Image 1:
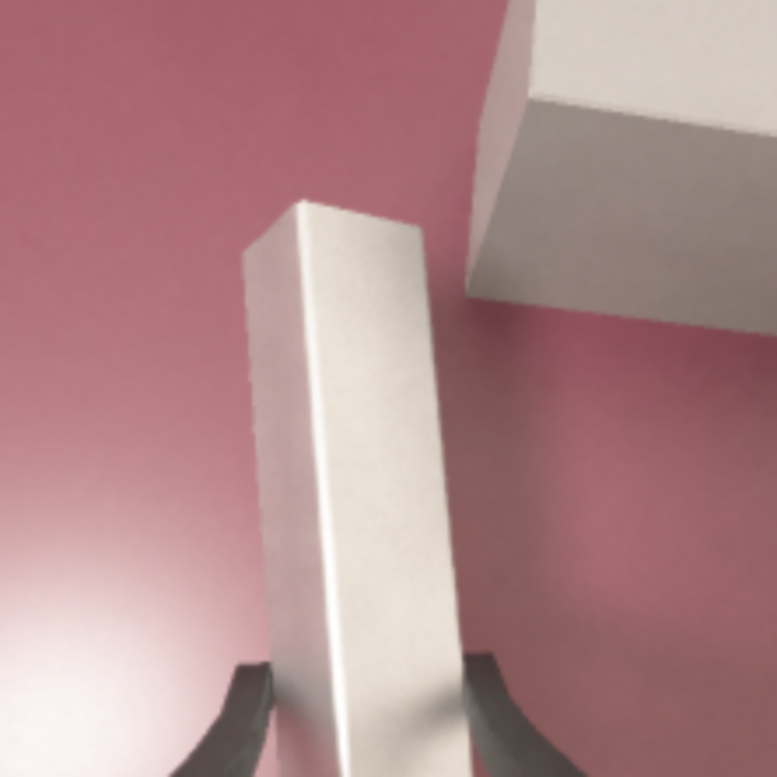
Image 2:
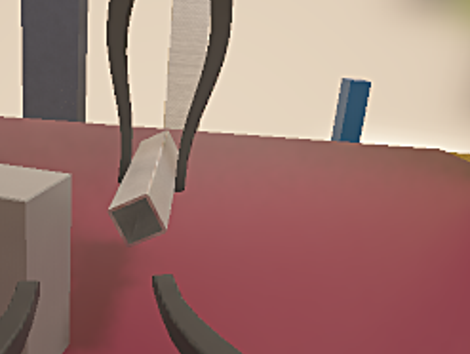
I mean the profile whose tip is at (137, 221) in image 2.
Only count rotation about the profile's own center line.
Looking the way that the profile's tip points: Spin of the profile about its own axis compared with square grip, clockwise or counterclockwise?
clockwise
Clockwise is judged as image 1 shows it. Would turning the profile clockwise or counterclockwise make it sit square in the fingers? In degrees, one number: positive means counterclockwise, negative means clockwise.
+30
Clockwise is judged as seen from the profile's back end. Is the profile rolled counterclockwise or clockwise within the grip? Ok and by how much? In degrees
clockwise, 30 degrees
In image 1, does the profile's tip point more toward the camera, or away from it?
away
